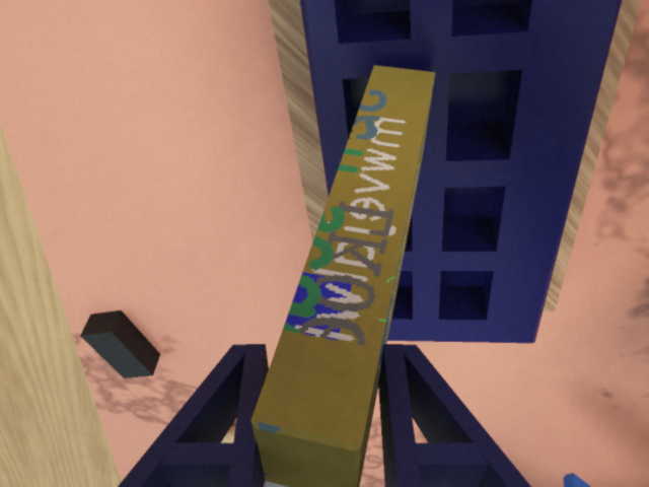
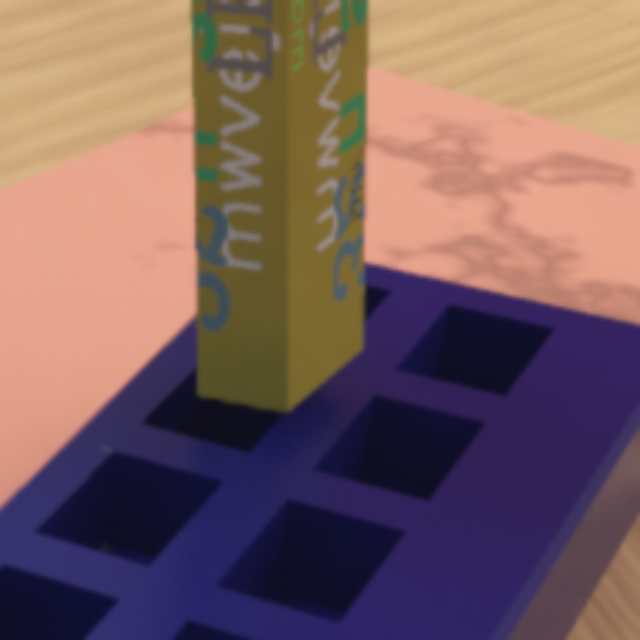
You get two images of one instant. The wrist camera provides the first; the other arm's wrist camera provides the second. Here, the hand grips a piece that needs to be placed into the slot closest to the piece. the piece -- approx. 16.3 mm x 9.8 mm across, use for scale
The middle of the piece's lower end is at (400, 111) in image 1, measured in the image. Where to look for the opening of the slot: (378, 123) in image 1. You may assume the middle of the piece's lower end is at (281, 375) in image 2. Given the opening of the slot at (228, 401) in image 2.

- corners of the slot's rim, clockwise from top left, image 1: (342, 79), (410, 75), (411, 162), (350, 164)
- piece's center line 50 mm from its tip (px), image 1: (336, 358)
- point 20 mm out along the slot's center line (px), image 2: (252, 217)
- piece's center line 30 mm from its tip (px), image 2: (281, 85)
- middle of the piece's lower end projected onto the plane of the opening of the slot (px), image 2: (278, 395)
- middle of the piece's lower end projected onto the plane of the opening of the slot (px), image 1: (400, 104)
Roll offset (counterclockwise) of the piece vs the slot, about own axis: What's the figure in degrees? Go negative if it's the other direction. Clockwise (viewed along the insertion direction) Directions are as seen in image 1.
-7
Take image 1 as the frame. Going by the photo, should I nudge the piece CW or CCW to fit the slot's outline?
Nudge it 7° CCW.
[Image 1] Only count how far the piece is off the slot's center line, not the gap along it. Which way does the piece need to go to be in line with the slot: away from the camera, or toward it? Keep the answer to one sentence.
It needs to go away from the camera.
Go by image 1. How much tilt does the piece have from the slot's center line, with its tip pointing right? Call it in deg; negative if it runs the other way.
8
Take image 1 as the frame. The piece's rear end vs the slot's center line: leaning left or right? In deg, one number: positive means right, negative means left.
-8
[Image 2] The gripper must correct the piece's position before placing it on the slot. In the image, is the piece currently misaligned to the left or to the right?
To the right
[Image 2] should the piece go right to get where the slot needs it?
no
